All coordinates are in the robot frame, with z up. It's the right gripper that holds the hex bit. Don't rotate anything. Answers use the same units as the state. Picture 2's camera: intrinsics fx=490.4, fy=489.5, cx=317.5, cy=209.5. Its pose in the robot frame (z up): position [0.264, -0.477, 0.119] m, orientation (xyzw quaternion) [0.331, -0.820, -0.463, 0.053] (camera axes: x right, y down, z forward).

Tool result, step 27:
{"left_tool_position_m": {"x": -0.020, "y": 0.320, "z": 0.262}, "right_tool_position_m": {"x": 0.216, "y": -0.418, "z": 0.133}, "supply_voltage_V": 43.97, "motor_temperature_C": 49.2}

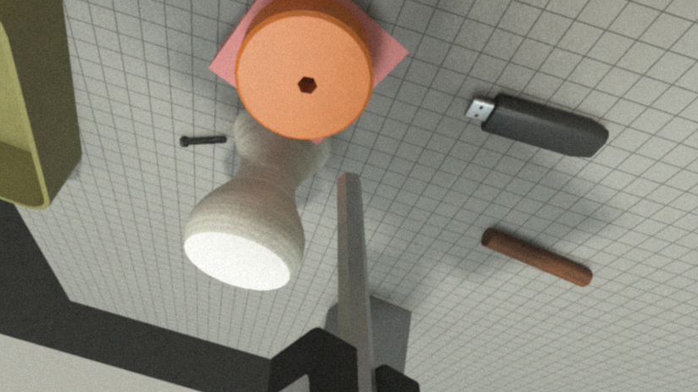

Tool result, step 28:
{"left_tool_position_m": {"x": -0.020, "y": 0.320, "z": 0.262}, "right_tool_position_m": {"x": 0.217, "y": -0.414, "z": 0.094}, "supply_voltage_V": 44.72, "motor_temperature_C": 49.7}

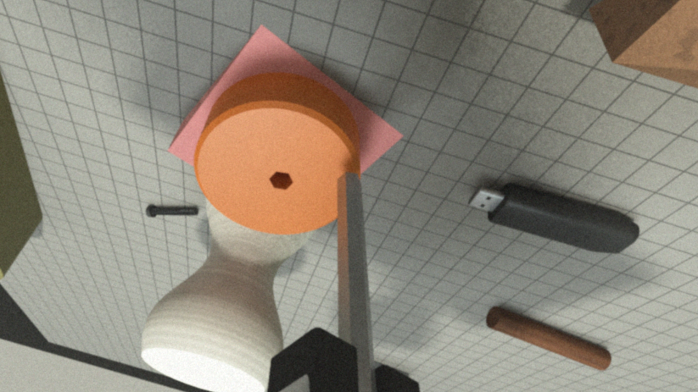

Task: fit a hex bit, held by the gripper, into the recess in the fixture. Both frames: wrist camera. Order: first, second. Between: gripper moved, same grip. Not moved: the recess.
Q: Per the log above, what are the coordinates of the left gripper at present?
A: {"x": -0.020, "y": 0.320, "z": 0.262}
